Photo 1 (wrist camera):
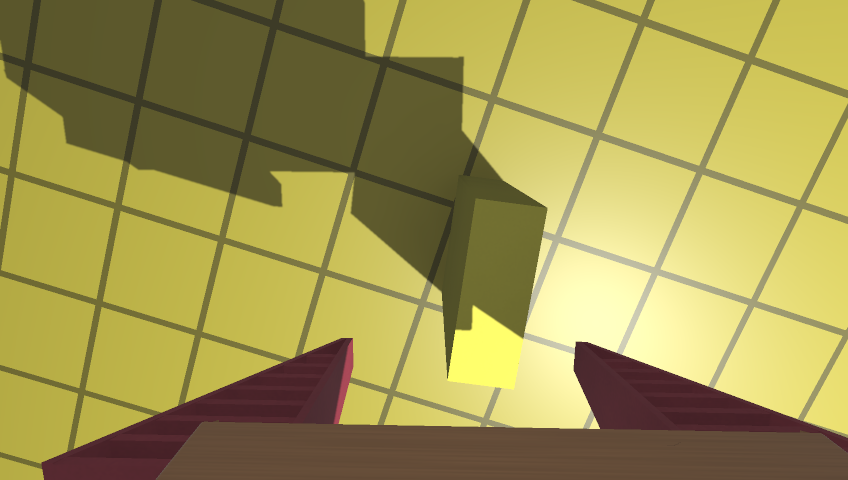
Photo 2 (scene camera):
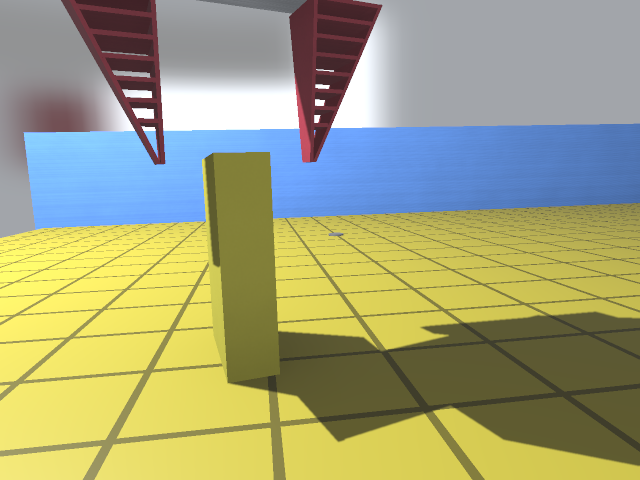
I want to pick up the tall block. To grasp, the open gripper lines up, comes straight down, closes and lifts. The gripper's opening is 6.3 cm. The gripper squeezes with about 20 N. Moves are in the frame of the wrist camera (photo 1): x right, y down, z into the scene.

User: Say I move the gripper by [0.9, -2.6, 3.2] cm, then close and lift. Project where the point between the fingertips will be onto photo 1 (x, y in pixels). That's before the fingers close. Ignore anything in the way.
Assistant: [481, 259]

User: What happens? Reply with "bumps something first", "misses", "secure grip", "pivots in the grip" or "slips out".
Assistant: secure grip

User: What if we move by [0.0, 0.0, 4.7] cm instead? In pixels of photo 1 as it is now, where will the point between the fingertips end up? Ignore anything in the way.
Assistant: [453, 325]

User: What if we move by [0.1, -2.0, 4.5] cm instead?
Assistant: [455, 272]

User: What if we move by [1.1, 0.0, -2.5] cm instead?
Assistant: [520, 378]

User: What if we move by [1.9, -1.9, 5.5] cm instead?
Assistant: [499, 274]

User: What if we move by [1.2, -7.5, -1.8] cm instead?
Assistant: [519, 69]

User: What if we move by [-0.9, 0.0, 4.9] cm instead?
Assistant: [428, 324]

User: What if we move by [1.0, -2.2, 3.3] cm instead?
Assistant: [485, 270]
